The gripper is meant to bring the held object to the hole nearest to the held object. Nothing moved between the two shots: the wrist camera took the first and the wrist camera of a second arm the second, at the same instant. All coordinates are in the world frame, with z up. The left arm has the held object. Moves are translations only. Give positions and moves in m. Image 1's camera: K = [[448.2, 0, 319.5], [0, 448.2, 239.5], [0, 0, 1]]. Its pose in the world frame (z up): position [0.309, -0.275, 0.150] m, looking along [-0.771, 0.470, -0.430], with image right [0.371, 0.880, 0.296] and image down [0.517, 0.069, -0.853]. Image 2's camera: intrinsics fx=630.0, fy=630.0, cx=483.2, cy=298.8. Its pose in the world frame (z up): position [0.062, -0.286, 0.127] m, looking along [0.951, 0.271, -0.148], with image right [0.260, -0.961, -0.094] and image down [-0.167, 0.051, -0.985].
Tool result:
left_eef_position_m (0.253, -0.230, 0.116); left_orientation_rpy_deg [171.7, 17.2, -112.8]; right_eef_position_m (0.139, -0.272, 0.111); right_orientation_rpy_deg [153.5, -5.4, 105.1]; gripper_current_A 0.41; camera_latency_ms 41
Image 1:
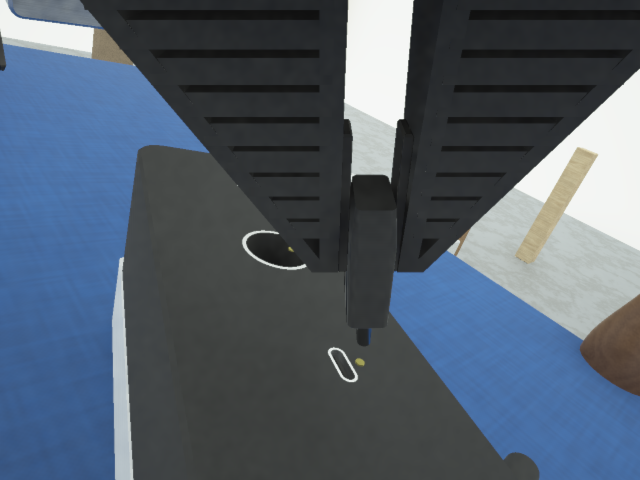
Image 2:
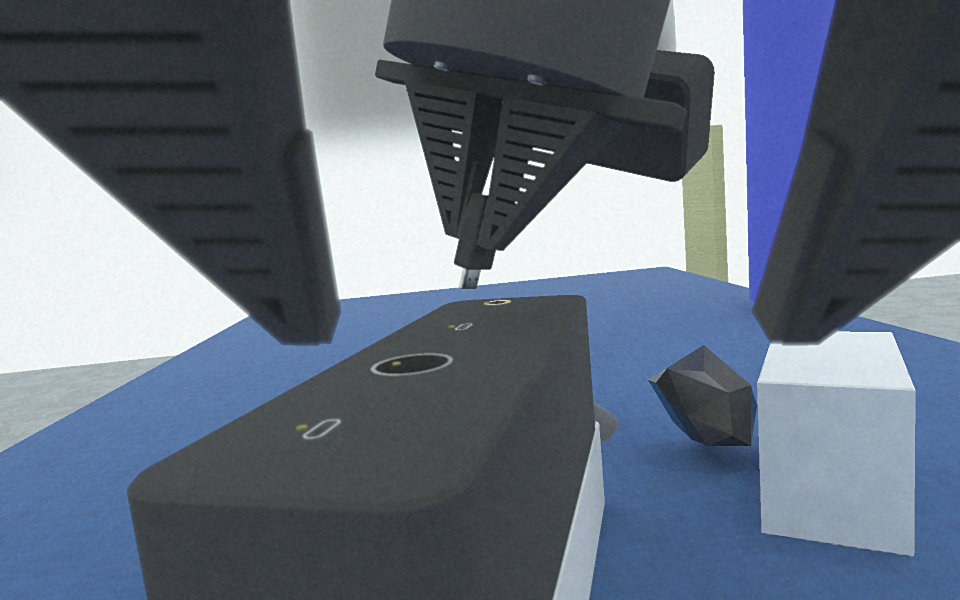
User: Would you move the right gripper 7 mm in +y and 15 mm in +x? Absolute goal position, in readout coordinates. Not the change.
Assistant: (0.154, -0.265, 0.111)
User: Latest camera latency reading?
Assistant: 41 ms
